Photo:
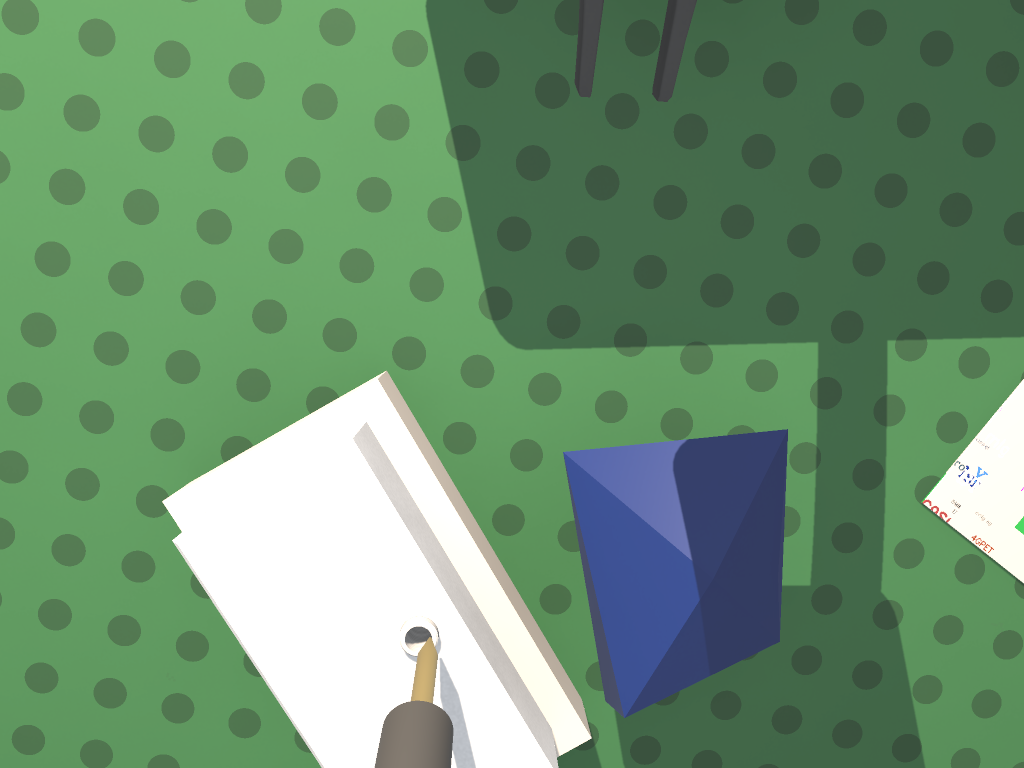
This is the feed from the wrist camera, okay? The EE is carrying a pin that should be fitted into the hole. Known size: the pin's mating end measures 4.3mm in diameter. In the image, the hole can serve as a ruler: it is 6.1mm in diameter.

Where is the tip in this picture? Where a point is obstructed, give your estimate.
(430, 638)
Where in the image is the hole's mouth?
(418, 639)
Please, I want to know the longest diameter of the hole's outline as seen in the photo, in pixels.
27 px
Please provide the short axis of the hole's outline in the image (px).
26 px
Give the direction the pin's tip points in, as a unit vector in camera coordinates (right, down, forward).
[-0.03, -0.26, 0.96]
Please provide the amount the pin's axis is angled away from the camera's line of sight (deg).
34 degrees
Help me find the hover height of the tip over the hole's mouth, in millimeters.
3.6 mm
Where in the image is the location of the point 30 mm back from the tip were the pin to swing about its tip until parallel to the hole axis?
(419, 714)
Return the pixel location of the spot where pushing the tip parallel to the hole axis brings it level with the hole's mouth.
(431, 631)
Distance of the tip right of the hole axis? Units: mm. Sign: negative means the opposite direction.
+2.5
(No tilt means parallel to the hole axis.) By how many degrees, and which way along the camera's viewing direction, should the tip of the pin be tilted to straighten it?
8° away from the camera
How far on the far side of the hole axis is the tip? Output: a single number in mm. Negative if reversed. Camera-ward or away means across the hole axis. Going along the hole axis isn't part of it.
-2.3
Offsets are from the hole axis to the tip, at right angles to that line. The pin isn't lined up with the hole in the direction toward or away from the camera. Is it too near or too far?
Too near
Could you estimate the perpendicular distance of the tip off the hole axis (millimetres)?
3.4 mm
